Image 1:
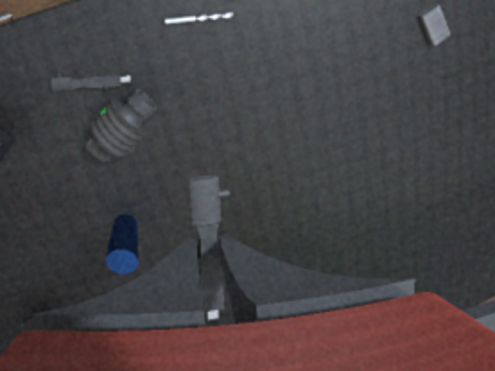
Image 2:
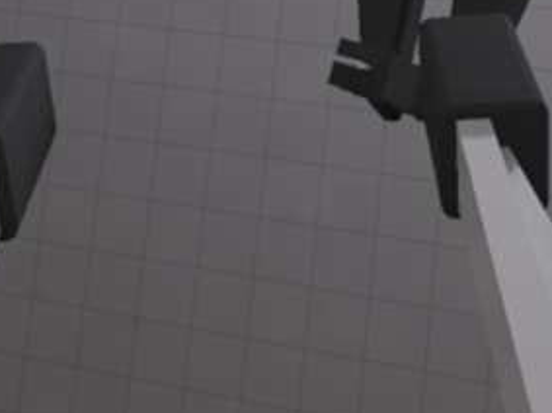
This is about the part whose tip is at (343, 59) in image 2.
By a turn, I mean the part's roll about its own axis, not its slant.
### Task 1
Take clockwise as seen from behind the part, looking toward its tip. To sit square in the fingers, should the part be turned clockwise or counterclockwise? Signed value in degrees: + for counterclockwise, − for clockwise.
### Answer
-10
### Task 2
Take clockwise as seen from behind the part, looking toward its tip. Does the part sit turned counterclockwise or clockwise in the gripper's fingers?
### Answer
counterclockwise
